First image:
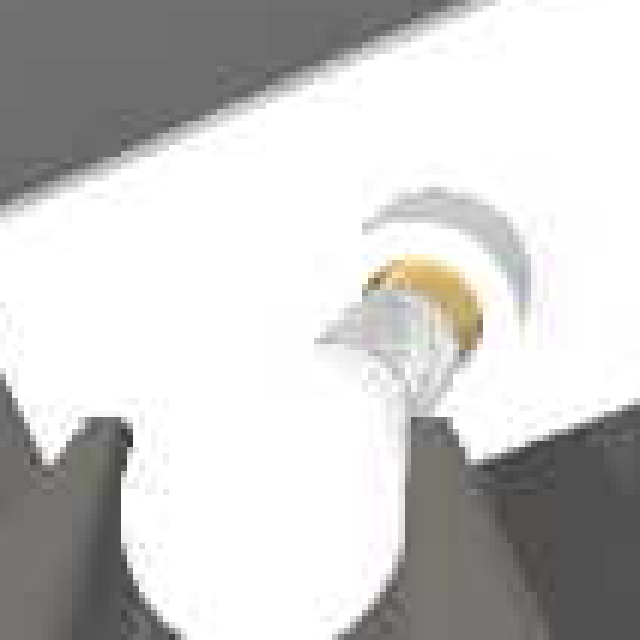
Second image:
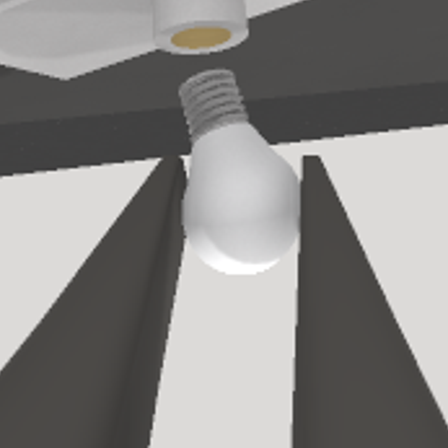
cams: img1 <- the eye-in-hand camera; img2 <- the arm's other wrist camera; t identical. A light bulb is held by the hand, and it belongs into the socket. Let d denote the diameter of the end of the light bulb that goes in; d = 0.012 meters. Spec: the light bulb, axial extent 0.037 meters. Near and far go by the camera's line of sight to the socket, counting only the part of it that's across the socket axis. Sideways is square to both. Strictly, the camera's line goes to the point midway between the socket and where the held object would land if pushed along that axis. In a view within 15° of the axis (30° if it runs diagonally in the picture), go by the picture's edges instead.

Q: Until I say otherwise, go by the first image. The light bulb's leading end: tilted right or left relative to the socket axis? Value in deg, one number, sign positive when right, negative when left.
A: 9
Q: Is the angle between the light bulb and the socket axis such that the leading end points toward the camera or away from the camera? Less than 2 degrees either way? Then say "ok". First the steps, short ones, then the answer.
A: Leading end at (401, 343)
30 mm back along its center line: (240, 530)
If it were straight, that would be at (320, 508)
The difference has a component of 63.4 px away from the camera
At about 12.35 px/mm, that's 63.4 / 12.35 = 5.1 mm
Its back end leans asin(5.1 / 30) = 10° that way, so its leading end points toward the camera
=> Toward
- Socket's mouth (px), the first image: (420, 317)
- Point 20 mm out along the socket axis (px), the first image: (377, 407)
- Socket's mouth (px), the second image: (201, 38)
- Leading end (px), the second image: (206, 82)
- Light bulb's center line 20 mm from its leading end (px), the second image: (234, 177)
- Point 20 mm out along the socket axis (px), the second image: (208, 134)
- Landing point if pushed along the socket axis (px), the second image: (203, 39)
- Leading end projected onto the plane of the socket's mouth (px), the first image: (419, 306)
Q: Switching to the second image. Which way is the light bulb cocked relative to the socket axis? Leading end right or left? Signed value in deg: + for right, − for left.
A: -11
